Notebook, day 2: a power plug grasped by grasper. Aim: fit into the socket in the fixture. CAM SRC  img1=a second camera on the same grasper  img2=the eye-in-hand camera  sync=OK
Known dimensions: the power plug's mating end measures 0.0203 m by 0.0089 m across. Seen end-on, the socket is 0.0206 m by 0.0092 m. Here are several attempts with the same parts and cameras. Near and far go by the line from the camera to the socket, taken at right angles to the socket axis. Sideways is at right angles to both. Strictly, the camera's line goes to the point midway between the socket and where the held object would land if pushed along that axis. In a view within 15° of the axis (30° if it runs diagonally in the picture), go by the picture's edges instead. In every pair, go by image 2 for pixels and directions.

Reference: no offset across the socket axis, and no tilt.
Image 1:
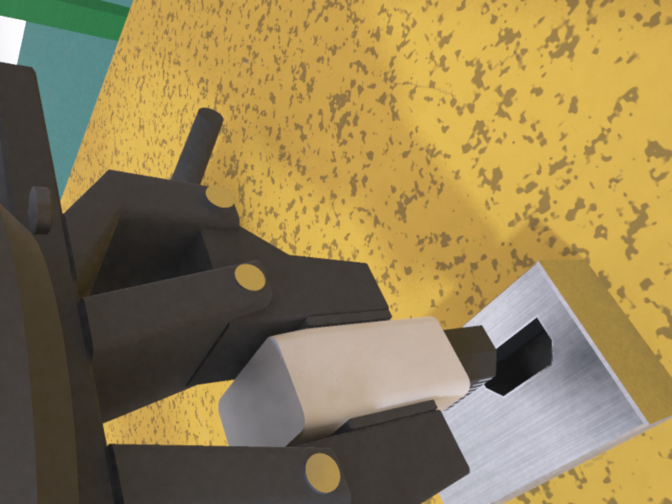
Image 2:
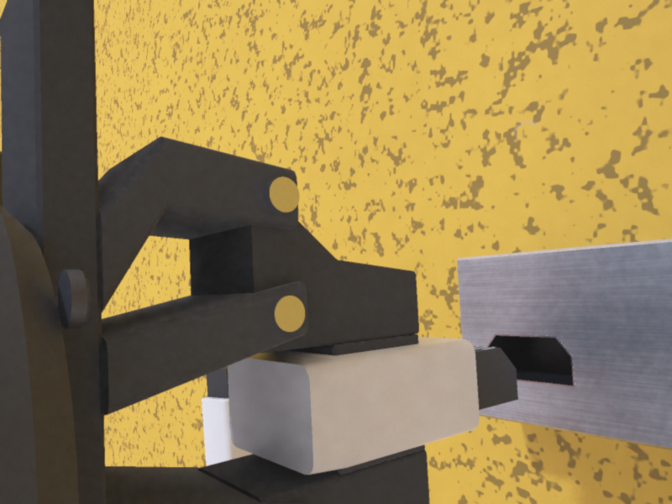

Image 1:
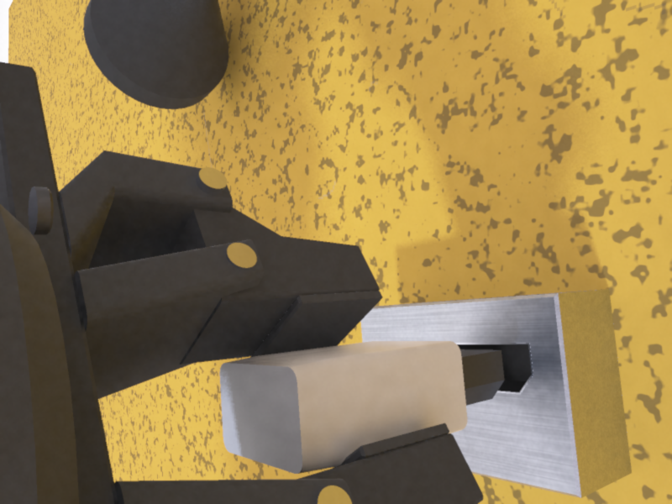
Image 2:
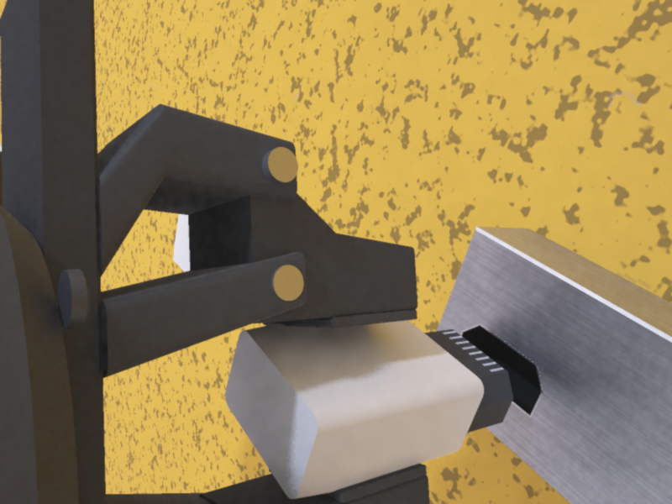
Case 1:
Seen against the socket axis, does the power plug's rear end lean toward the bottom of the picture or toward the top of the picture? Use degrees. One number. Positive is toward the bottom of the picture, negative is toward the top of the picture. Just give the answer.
0
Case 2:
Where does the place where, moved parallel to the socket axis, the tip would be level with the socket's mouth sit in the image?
(497, 363)

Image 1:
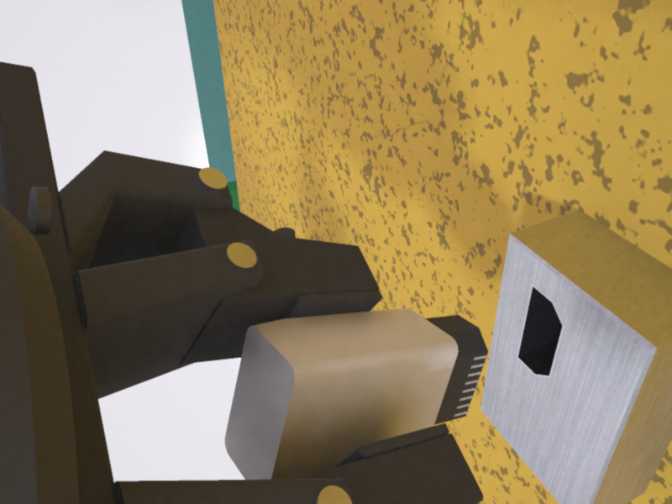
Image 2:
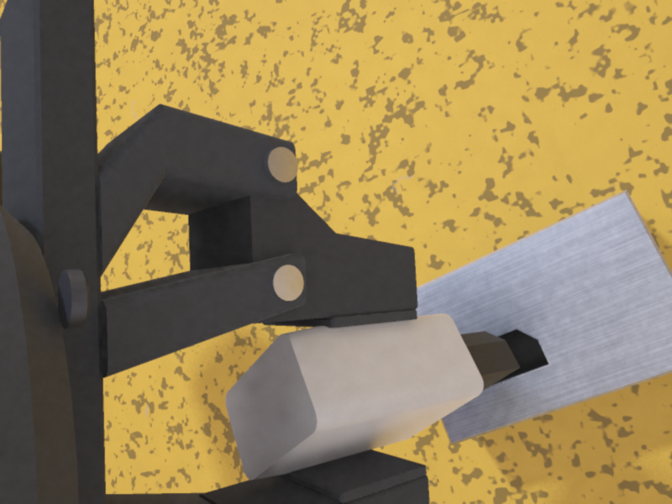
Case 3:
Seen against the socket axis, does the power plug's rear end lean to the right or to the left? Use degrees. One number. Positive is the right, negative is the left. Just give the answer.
-24
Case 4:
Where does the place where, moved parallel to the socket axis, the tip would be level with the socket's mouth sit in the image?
(495, 360)

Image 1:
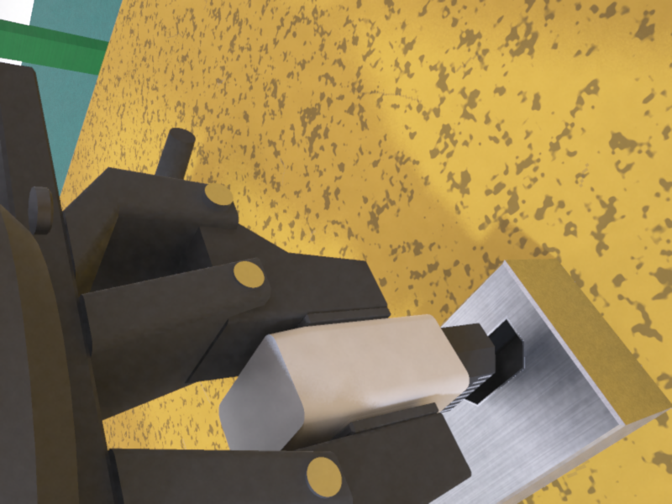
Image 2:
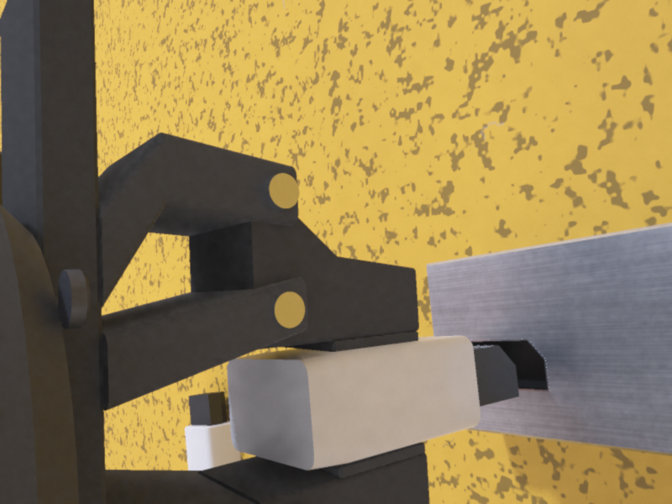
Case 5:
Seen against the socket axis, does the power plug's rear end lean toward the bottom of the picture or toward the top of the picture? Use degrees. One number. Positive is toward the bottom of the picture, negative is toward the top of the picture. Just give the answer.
0
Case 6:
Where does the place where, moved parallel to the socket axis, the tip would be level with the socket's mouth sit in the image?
(498, 364)

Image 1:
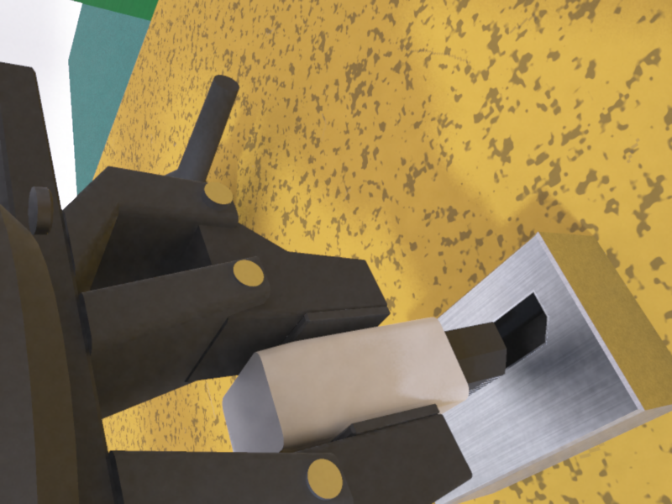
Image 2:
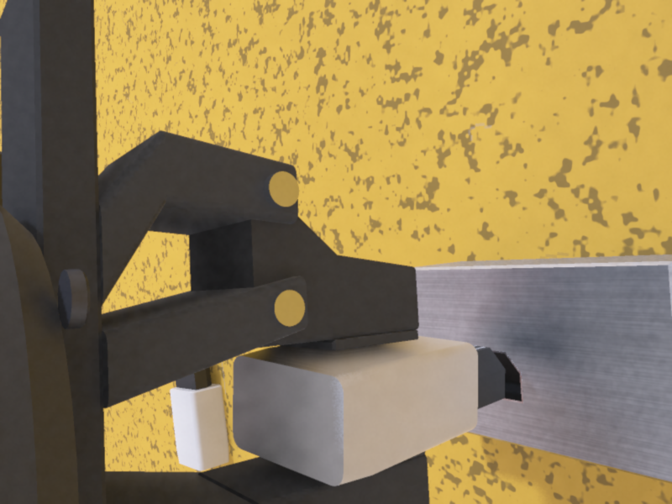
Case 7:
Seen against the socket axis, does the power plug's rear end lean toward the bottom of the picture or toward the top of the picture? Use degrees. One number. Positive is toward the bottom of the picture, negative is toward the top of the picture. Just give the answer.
0
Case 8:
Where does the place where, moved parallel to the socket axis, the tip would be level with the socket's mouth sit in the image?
(487, 356)
